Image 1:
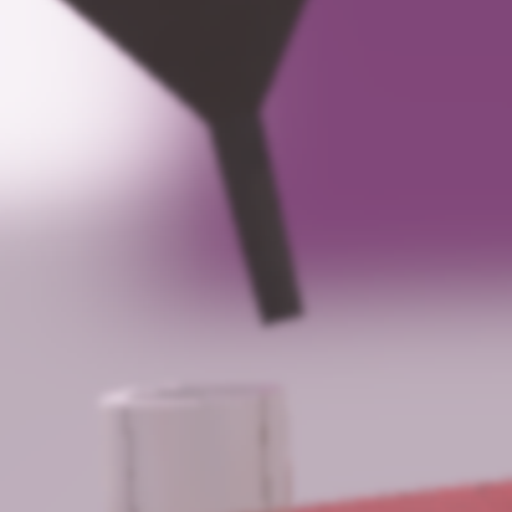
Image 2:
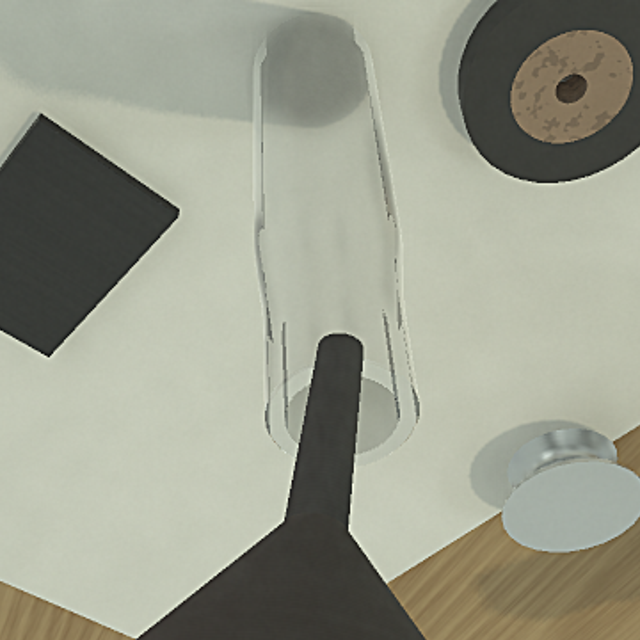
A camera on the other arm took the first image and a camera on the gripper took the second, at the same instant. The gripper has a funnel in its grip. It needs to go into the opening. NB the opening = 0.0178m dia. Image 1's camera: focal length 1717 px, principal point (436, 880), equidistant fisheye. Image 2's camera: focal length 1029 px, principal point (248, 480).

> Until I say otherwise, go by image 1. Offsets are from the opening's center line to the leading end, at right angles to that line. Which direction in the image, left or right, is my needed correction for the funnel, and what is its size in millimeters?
Left, 12 mm
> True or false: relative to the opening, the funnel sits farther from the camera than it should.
True
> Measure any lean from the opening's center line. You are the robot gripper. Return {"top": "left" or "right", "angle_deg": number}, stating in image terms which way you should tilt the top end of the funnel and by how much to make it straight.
{"top": "right", "angle_deg": 11}
